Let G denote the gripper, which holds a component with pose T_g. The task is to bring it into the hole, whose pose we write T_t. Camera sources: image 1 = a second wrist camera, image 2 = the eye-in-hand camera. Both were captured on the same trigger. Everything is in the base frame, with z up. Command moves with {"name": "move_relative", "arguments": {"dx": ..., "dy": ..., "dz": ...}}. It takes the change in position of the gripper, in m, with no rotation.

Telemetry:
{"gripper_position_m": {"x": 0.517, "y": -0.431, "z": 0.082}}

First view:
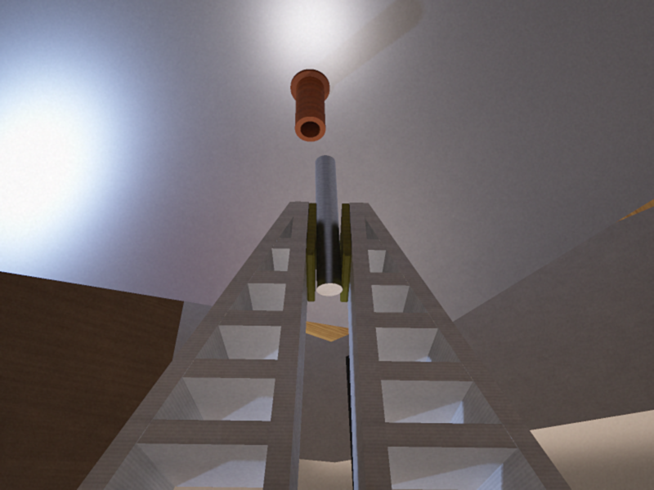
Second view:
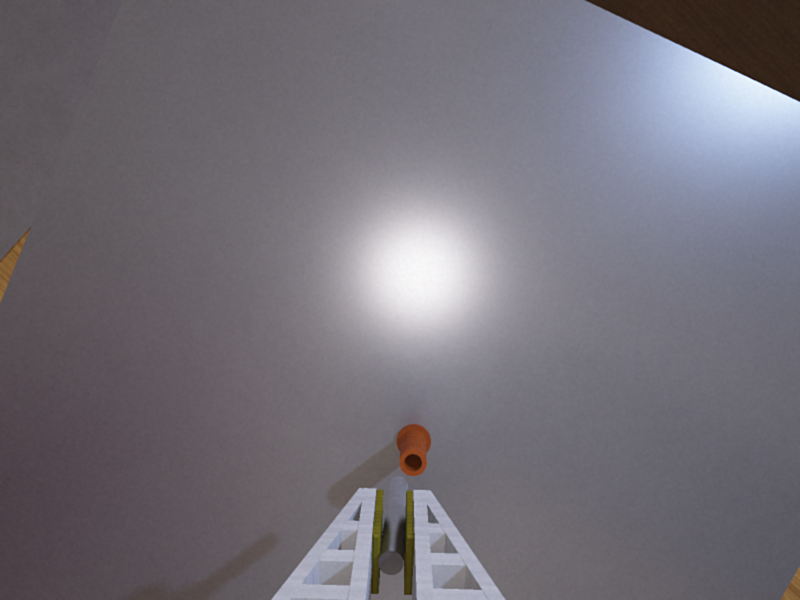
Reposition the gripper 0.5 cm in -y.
{"name": "move_relative", "arguments": {"dx": 0.000, "dy": -0.005, "dz": 0.000}}
